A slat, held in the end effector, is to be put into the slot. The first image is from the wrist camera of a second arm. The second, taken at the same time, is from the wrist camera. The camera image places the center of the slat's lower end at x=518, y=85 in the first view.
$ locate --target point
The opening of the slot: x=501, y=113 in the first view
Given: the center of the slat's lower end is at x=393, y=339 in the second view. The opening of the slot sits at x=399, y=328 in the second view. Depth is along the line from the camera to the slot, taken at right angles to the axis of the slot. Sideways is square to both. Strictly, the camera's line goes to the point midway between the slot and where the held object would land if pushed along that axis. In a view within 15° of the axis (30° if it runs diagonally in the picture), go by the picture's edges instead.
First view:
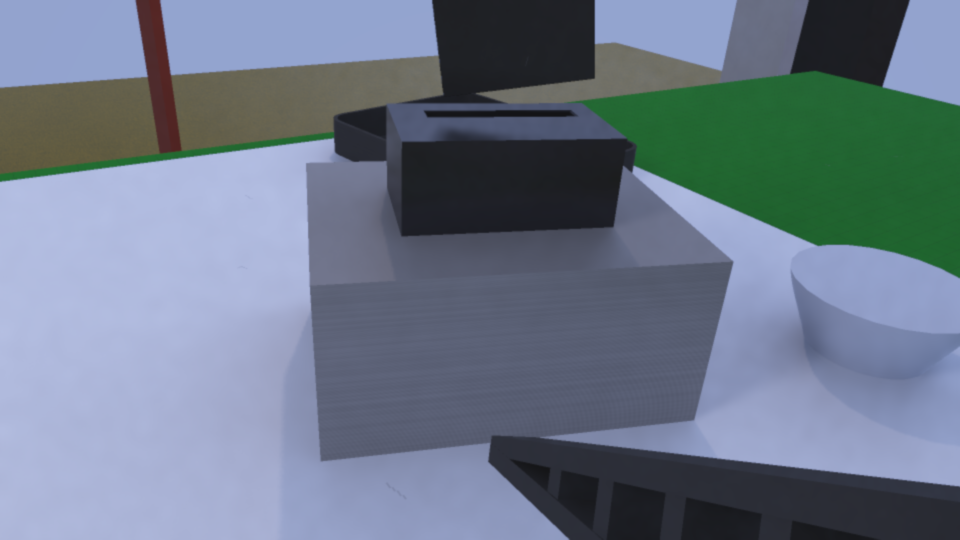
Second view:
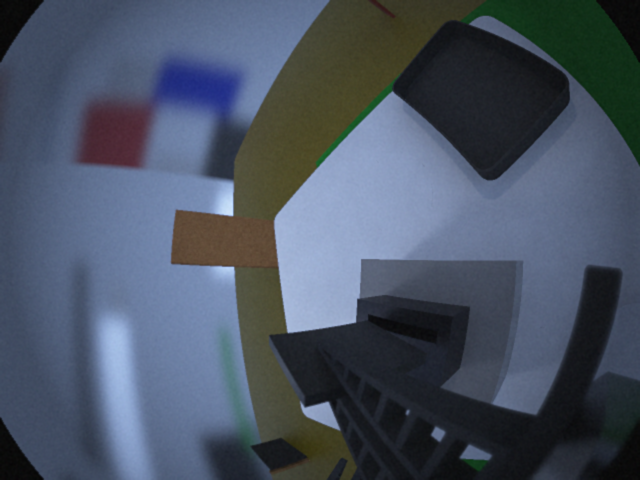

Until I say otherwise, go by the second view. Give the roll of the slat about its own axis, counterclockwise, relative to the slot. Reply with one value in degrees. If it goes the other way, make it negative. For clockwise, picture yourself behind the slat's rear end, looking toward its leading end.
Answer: -7
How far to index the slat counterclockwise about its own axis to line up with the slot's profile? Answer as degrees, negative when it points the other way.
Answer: +7
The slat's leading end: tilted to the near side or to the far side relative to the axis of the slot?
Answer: Near side
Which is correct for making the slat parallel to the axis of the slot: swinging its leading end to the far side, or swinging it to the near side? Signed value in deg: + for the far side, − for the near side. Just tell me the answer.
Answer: +9
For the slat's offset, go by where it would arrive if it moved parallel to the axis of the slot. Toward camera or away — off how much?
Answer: 1.6 mm toward the camera.
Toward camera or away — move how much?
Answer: 1.6 mm away from the camera.
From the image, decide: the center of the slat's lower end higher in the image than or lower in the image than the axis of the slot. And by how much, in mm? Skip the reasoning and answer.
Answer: Lower, 5.1 mm
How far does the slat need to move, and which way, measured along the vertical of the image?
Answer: 5.1 mm toward the top
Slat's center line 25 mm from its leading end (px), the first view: x=513, y=7
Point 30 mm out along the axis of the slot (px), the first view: x=508, y=22
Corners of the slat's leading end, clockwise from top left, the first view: x=442, y=91, x=590, y=73, x=595, y=78, x=443, y=97
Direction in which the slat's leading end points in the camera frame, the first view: [0.09, 0.84, 0.53]
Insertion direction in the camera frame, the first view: [-0.06, 0.88, 0.46]
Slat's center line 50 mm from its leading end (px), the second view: x=311, y=360
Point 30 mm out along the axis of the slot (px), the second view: x=365, y=339
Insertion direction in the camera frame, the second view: [0.82, 0.07, 0.57]
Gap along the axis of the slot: 10.6 mm
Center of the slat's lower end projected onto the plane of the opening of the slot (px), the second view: x=403, y=335
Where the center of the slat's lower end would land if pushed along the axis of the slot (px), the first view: x=515, y=116
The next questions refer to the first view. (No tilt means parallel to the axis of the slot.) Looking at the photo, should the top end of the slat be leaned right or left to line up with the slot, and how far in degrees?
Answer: Right, 8°
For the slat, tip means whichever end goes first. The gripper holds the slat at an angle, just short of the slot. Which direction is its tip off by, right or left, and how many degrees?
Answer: Right, 8 degrees
